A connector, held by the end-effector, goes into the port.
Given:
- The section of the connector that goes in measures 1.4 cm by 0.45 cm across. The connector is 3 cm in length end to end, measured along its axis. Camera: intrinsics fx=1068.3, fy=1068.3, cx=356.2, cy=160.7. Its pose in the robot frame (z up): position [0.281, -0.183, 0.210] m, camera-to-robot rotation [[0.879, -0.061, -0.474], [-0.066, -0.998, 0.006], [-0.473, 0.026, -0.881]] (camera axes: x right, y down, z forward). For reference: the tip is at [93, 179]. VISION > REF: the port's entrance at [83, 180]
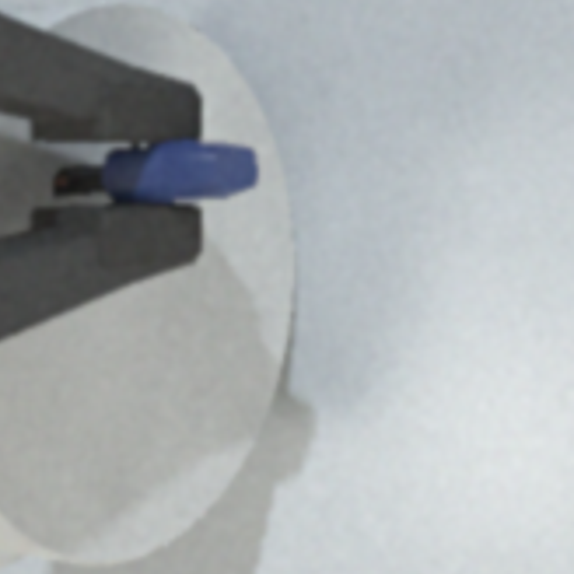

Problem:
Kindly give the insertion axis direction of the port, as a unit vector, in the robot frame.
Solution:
[-1.00, 0.03, 0.00]
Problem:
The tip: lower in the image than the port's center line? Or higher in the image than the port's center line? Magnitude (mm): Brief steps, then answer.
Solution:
Tip at [93, 179], port at [83, 180]
Gap along the axis ≈ 1.7 mm
Pushed straight in, it lands at [86, 179]
Its miss has a component of 0.6 px toward the top of the picture
Scale that way ≈ 5.79 px/mm
Offset = 0.6 / 5.79 = 0.1 mm
Answer: higher, 0.1 mm
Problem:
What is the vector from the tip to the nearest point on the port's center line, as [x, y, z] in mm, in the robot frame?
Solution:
[0.0, -0.1, 0.7]
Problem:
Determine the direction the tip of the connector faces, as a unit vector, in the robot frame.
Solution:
[-1.00, -0.01, 0.02]
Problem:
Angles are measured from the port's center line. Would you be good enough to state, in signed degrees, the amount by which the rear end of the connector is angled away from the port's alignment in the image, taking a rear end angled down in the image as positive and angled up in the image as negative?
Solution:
-2°
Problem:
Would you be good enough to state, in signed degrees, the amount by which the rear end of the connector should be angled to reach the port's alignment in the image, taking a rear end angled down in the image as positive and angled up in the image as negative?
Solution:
+2°
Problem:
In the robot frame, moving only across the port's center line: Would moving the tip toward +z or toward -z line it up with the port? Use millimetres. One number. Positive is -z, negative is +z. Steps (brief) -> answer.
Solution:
Move toward the bottom of the picture ≈ 0.1 mm, along [-0.03, -1.00, 0.02]
Move away from the viewer ≈ -0.7 mm, along [0.00, -0.02, -1.00]
z: 0.1 × 0.02 + -0.7 × -1.0 = 0.7 mm
Answer: -0.7
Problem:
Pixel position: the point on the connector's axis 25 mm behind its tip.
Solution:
[213, 169]
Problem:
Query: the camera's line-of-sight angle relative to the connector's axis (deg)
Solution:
49 deg
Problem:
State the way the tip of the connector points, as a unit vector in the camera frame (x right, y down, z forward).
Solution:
[-0.89, 0.07, 0.45]
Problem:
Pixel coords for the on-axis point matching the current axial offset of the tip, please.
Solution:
[90, 180]
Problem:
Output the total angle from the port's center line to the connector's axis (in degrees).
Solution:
3 deg
